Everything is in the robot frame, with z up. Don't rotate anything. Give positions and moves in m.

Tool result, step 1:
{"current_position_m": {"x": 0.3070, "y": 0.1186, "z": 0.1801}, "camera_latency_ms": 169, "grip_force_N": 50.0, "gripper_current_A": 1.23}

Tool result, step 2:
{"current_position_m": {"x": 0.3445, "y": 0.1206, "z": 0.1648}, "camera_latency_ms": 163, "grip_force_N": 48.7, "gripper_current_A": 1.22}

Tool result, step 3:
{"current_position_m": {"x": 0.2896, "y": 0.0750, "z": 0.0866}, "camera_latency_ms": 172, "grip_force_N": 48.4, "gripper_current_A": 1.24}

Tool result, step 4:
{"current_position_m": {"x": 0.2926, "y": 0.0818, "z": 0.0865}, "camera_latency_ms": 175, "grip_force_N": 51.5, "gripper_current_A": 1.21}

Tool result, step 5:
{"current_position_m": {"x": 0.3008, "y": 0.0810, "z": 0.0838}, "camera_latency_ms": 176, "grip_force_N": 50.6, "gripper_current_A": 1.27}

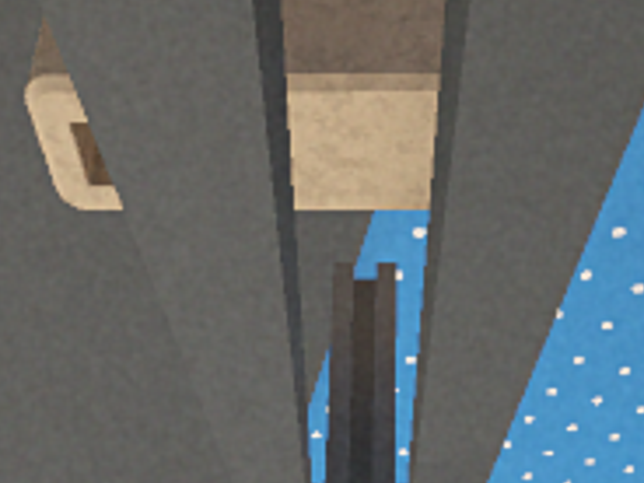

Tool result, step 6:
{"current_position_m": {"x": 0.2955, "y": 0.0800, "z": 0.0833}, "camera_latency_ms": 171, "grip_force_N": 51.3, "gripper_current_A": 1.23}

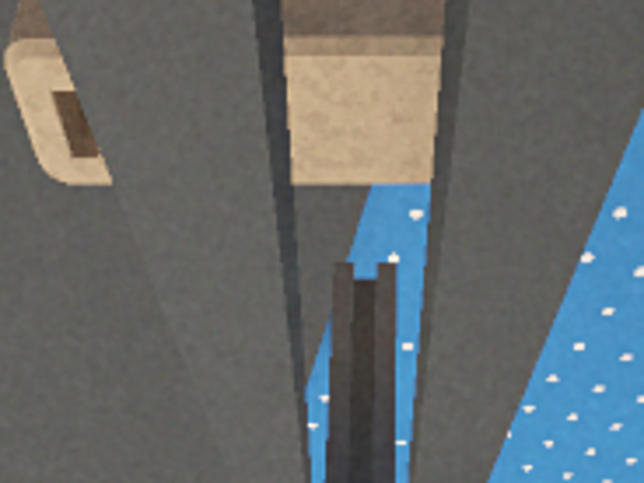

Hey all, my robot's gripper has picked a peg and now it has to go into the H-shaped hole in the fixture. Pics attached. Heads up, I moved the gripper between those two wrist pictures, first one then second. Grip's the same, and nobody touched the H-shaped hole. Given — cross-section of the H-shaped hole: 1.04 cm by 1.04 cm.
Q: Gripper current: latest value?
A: 1.23 A
